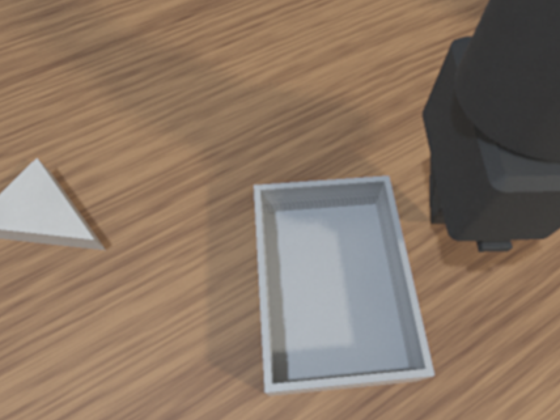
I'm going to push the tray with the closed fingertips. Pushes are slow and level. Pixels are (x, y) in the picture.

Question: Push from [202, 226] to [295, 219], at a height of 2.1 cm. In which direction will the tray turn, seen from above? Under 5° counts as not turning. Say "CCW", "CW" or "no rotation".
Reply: CW
